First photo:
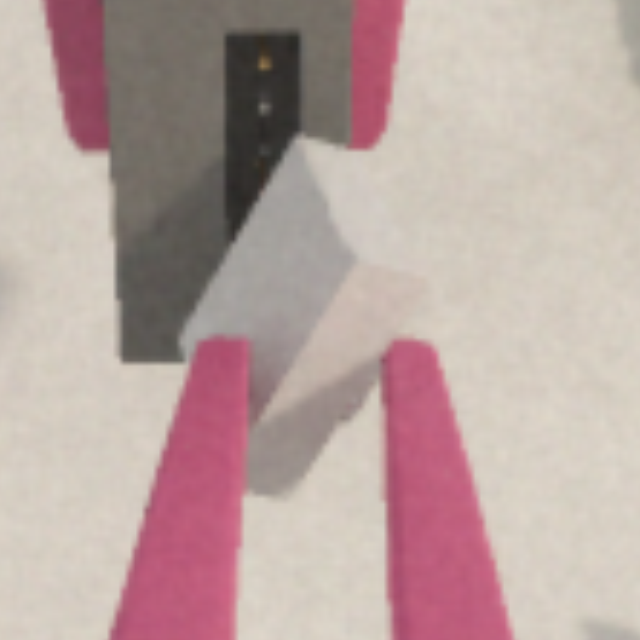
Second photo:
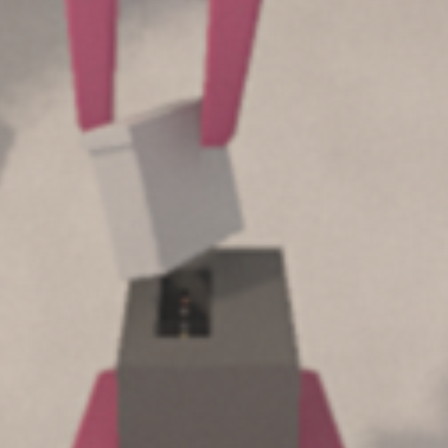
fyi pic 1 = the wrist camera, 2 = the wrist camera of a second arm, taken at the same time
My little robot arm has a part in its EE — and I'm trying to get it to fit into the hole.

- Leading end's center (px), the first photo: (266,248)
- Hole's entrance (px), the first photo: (264,158)
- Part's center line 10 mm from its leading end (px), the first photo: (295,321)
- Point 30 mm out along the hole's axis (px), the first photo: (279,344)
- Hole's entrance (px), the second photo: (184,300)
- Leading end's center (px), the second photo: (185,253)
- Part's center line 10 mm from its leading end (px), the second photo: (168,178)
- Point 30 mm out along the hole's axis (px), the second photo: (182,61)
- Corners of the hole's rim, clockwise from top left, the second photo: (160,268), (211,268), (211,337), (154,337)
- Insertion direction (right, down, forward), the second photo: [0.00, 0.90, 0.44]
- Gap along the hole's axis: 4.0 mm
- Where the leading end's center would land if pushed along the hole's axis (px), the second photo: (185,282)
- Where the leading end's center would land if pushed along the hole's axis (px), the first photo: (264,226)
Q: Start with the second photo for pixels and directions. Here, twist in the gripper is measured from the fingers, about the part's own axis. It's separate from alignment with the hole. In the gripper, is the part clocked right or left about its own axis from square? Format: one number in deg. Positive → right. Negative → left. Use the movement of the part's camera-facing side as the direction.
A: -28
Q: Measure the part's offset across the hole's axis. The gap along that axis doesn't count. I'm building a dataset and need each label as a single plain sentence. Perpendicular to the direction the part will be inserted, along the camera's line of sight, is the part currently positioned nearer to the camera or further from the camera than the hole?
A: It is positioned further from the camera.
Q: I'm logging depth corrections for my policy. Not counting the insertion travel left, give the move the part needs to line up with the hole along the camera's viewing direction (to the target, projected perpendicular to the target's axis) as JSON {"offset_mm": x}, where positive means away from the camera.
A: {"offset_mm": -6.8}
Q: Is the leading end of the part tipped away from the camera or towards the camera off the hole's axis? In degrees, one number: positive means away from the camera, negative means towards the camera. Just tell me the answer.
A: -9
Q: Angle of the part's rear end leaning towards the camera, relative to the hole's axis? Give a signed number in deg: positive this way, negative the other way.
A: -9
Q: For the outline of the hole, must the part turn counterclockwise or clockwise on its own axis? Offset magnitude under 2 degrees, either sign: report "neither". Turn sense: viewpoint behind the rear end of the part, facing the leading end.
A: Counterclockwise
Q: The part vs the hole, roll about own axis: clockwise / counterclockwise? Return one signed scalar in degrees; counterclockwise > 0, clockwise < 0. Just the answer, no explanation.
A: -26
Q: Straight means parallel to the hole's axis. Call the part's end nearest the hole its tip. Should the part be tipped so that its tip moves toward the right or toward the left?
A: Its tip should move toward the left.
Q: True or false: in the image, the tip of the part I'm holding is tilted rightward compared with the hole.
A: True
